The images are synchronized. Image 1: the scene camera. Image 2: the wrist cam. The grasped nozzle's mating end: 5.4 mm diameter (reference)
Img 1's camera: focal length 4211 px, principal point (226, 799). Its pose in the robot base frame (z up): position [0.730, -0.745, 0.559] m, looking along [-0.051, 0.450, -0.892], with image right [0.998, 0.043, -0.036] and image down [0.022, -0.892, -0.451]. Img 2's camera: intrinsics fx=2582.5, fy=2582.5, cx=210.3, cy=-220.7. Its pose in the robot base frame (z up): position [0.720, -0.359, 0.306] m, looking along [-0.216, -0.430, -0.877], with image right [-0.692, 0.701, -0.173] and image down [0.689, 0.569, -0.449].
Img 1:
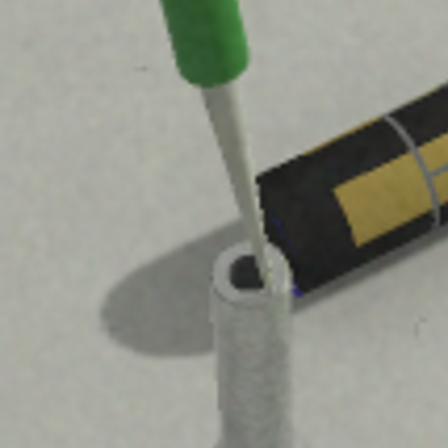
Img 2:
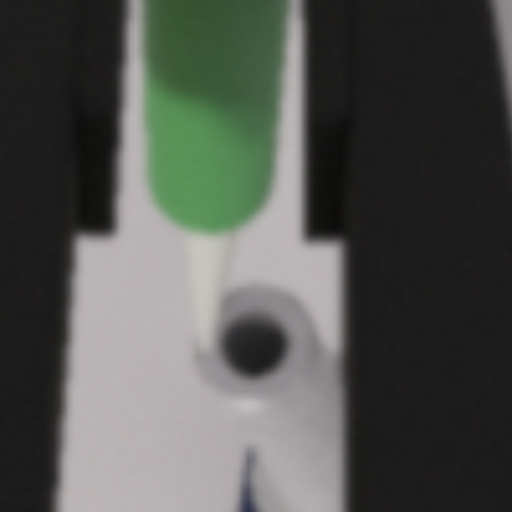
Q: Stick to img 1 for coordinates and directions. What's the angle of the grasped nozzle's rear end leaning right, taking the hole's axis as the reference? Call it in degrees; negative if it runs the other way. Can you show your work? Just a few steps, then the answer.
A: Lower end at (270, 292)
50 mm back along its center line: (206, 31)
If it were straight, that would be at (259, 66)
The difference has a component of 51.7 px left
At about 8.04 px/mm, that's 51.7 / 8.04 = 6.4 mm
Its rear end leans asin(6.4 / 50) = 7° that way, so its lower end points right
Answer: -7
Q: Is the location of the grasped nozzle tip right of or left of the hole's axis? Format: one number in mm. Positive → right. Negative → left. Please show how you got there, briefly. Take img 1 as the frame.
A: Lower end at (270, 292), hole at (249, 273)
Gap along the axis ≈ 0.2 mm
Pushed straight in, it lands at (270, 293)
Its miss has a component of 19.7 px right
Scale that way ≈ 7.42 px/mm
Offset = 19.7 / 7.42 = 2.7 mm
Answer: 2.7
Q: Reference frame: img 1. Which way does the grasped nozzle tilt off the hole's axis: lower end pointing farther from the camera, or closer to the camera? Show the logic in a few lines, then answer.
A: Lower end at (270, 292)
50 mm back along its center line: (206, 31)
If it were straight, that would be at (259, 66)
The difference has a component of 42.3 px farther from the camera
At about 6.52 px/mm, that's 42.3 / 6.52 = 6.5 mm
Its rear end leans asin(6.5 / 50) = 7° that way, so its lower end points closer to the camera
Answer: Closer
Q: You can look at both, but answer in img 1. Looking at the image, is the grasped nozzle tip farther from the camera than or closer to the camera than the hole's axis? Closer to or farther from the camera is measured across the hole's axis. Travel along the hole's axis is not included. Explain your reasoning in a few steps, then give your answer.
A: Img 1: lower end at (270, 292), hole at (249, 273)
Img 2: lower end at (205, 344), hole at (254, 344)
Let g be the gap along the axis, d the offset away from img 1's camera, and s the offset to the right in img 1
s ≈ 2.7 mm
In img 1 it looks -2.7 mm out along the axis: 0.56 g + 0.83 d = -2.7
In img 2 it looks 2.3 mm out along the axis: 0.3 g - 0.9 d - 0.32 s = 2.3
Solving: g = 0.3 mm, d = -3.4 mm
Answer: Closer
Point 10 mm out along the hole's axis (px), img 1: (247, 230)
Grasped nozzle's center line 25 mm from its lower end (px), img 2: (208, 256)
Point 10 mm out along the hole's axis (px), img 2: (235, 313)
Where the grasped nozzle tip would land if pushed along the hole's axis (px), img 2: (206, 344)
